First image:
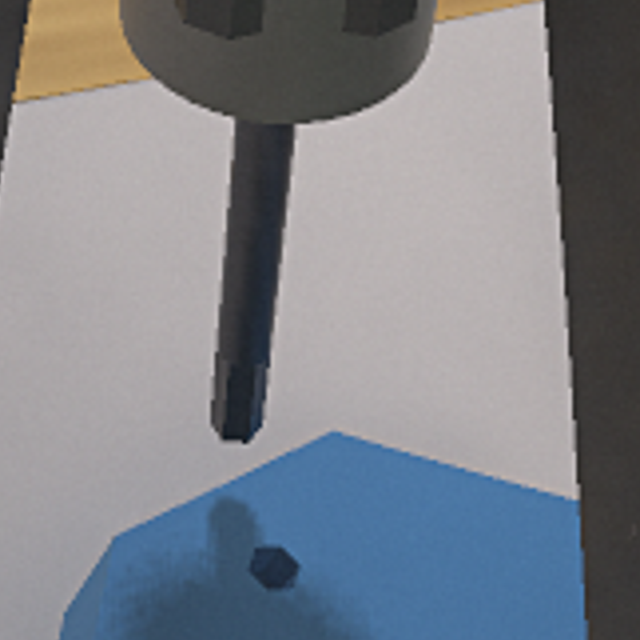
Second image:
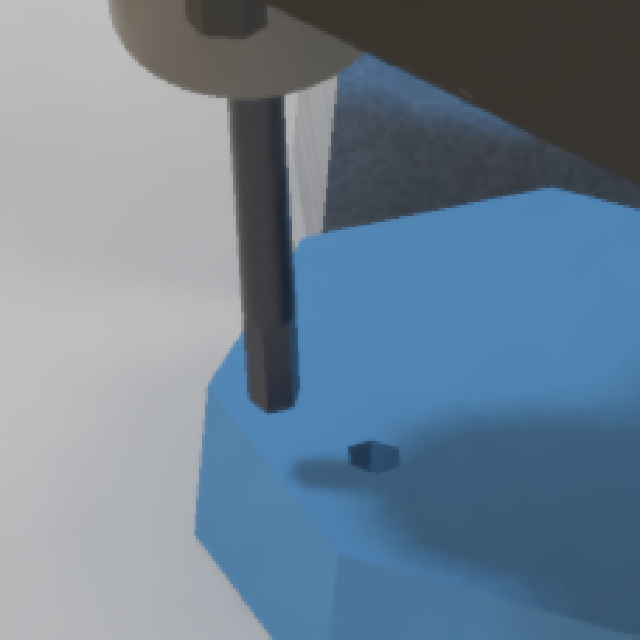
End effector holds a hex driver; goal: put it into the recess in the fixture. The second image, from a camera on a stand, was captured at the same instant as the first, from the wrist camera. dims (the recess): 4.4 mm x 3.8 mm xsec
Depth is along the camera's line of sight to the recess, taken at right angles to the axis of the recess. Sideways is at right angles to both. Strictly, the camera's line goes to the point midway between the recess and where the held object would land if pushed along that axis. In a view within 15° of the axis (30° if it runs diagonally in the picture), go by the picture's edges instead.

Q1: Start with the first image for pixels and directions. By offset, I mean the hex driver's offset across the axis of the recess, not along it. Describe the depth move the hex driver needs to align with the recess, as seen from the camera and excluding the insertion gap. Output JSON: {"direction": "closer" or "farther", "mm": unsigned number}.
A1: {"direction": "closer", "mm": 3.2}
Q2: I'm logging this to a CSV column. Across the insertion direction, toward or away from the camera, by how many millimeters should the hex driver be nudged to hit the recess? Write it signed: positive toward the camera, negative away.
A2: 3.2
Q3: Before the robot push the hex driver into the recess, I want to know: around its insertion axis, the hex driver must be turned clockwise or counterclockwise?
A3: Counterclockwise
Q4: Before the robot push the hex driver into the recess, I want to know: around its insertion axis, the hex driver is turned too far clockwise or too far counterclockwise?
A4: Too far clockwise
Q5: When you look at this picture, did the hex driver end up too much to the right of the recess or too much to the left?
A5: left
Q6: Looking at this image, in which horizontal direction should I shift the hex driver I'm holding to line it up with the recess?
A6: To the right.
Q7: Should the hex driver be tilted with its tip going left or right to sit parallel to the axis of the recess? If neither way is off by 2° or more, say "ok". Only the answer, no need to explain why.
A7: Left
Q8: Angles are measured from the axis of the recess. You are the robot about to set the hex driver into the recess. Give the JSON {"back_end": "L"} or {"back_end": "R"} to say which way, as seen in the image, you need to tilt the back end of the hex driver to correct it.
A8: {"back_end": "R"}
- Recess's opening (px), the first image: (274, 568)
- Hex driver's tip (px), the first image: (236, 426)
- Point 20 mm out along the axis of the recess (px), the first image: (374, 441)
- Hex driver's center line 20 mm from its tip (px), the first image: (252, 256)
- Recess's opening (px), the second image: (374, 456)
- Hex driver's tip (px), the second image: (274, 395)
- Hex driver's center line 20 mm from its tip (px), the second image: (263, 216)
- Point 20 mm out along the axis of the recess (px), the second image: (398, 236)
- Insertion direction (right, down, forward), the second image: [-0.05, 0.85, 0.53]
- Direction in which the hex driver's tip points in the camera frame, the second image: [0.08, 0.68, 0.73]
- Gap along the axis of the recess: 8.1 mm
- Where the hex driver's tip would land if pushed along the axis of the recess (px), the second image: (265, 484)
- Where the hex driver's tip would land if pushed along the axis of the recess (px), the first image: (201, 477)
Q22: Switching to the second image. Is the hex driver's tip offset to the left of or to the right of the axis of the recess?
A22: Left
